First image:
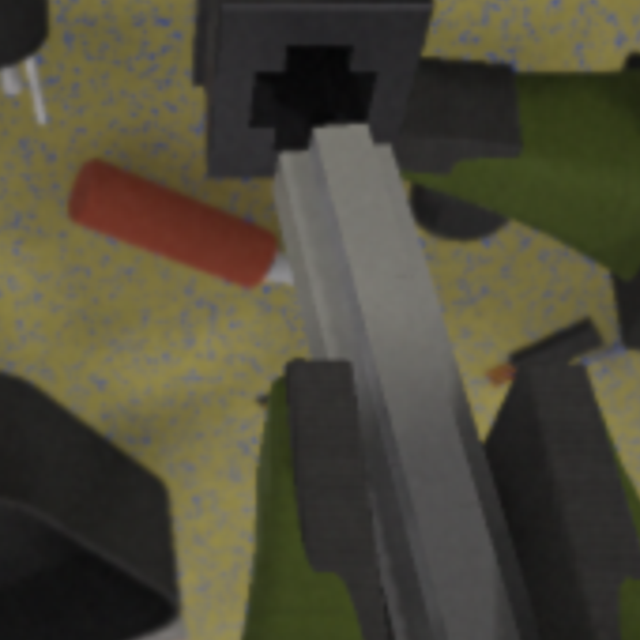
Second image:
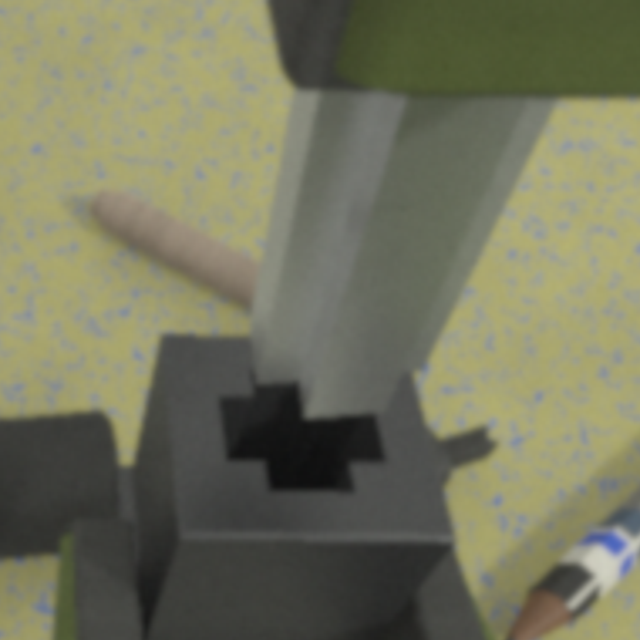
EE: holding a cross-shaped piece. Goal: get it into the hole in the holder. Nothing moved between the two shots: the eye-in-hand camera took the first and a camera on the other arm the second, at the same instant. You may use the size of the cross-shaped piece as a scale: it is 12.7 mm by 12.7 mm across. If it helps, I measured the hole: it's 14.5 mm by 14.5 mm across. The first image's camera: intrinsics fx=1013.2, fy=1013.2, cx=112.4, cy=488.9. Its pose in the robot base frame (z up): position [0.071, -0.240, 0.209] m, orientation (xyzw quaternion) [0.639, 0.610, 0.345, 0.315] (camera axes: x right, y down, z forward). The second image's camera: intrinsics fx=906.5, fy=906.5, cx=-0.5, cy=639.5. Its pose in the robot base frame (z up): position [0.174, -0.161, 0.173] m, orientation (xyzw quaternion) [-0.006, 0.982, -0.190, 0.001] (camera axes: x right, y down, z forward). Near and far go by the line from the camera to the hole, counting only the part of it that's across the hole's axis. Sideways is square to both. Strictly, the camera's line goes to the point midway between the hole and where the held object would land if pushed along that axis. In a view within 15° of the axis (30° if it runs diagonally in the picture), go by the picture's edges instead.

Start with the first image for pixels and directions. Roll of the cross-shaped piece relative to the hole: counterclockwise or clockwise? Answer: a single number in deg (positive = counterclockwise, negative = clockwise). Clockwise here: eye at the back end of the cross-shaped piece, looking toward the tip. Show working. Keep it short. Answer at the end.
Across its tip, its midline runs from (275, 172) to (384, 163)
Matched to the hole, that would run from (275, 172) to (384, 163)
So it's rolled about 0°
Answer: 0

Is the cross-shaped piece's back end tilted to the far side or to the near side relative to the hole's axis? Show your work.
If it were straight, the cross-shaped piece would be seen about 39° from end-on
It's seen about 49° from end-on
Its back end leans 49 - 39 = 10° to the far side, so its tip points to the near side
Answer: far side

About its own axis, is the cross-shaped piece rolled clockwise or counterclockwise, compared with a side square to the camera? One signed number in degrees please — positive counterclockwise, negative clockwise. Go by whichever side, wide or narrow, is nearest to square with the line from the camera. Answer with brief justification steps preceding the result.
Across its tip, its midline runs from (275, 172) to (384, 163)
Square to the camera, that would run from (276, 186) to (385, 149)
So it's rolled about 20° clockwise
Answer: -20

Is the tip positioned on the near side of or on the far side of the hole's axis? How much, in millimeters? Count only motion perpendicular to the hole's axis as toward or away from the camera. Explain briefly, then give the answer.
The first image: tip at (330, 168), hole at (311, 100)
The second image: tip at (334, 346), hole at (300, 428)
Let g be the gap along the axis, d the offset away from the first image's camera, and s the offset to the right in the first image
s ≈ 1.1 mm
In the first image it looks 7.7 mm out along the axis: 0.58 g + 0.82 d - 0.01 s = 7.7
In the second image it looks 6.7 mm out along the axis: 0.69 g - 0.47 d - 0.55 s = 6.7
Solving: g = 11.5 mm, d = 1.3 mm
Answer: far side, 1.3 mm

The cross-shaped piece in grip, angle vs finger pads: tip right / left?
left
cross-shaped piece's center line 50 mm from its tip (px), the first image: (436, 566)
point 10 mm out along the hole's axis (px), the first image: (318, 152)
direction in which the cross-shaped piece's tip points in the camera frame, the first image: [-0.10, -0.89, 0.44]
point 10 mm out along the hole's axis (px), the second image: (337, 347)
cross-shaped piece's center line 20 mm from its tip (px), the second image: (404, 134)
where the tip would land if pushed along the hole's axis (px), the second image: (292, 439)
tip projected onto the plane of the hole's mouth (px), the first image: (321, 107)

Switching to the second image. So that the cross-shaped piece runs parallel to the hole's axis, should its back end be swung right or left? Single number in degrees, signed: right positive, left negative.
4

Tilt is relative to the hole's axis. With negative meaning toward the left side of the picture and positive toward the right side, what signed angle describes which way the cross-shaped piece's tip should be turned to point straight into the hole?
-4°
